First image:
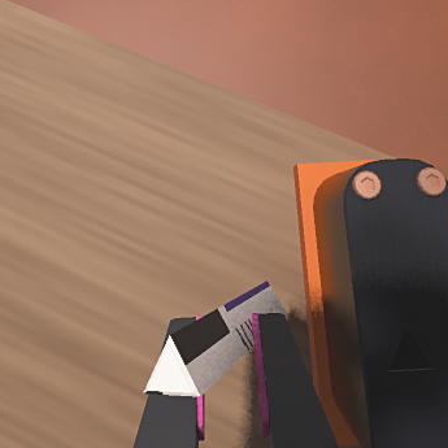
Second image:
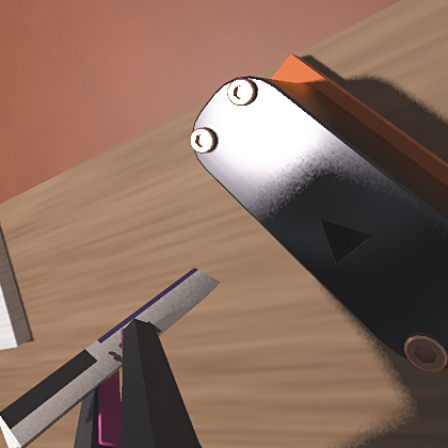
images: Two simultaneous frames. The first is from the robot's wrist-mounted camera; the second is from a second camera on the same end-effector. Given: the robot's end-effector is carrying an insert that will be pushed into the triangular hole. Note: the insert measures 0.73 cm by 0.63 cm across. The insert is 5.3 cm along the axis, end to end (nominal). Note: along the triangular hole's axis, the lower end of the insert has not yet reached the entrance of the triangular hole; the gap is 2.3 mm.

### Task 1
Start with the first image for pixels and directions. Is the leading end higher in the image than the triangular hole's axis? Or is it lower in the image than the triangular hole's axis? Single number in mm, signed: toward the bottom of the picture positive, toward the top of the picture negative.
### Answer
-10.3

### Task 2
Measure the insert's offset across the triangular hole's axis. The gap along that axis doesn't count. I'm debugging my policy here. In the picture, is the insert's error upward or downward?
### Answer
Upward

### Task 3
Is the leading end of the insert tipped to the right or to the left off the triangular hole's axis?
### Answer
Right

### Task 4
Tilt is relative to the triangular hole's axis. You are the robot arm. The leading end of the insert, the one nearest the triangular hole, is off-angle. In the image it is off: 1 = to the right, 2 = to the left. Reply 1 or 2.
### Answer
1

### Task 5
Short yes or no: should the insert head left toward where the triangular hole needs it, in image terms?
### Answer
No

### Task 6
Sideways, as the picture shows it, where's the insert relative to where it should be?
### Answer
Too far left

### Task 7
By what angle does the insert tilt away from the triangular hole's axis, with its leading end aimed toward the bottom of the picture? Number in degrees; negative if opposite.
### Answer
-1
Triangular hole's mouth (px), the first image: (410, 355)
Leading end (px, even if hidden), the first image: (269, 302)
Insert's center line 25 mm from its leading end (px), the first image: (235, 326)
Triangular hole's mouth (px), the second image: (341, 240)
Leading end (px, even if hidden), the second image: (208, 281)
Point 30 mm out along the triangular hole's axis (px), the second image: (301, 291)
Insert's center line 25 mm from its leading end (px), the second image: (132, 341)
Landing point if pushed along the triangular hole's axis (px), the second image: (212, 277)
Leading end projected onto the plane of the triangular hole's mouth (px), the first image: (268, 300)
